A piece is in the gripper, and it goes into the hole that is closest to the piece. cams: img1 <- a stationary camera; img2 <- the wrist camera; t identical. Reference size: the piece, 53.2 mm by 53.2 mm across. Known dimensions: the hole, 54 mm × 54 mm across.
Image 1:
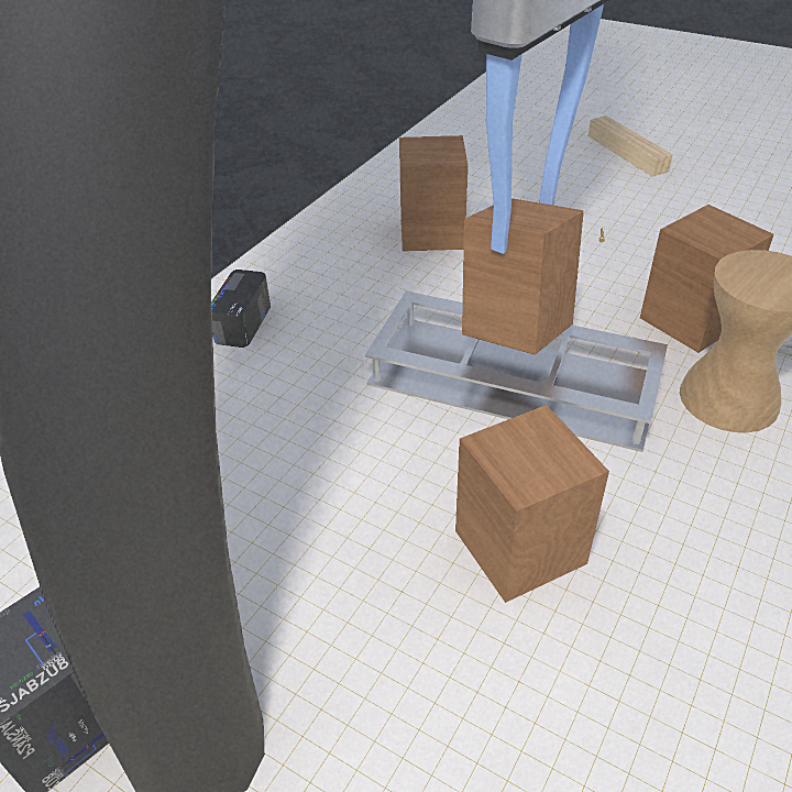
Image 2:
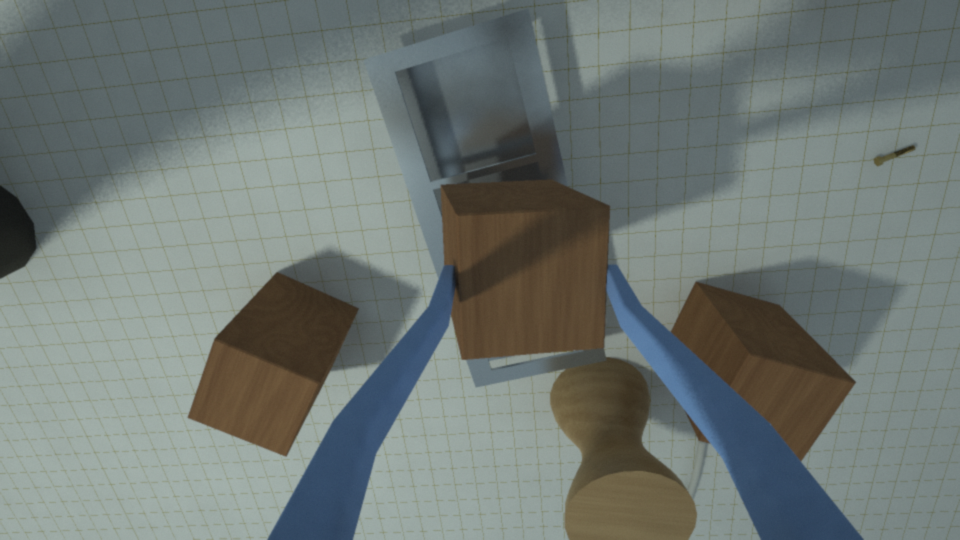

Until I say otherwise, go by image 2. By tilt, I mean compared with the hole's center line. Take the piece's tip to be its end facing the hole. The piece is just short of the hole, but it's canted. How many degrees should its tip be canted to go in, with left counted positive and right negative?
-10.2°
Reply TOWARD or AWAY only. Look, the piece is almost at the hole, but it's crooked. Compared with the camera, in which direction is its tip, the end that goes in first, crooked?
AWAY
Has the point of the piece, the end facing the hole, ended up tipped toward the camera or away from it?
Away from it
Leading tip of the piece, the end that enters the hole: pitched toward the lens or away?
Away
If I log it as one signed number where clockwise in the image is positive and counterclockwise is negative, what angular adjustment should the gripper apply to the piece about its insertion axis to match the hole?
-14.6°
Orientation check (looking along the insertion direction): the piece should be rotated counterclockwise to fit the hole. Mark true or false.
True
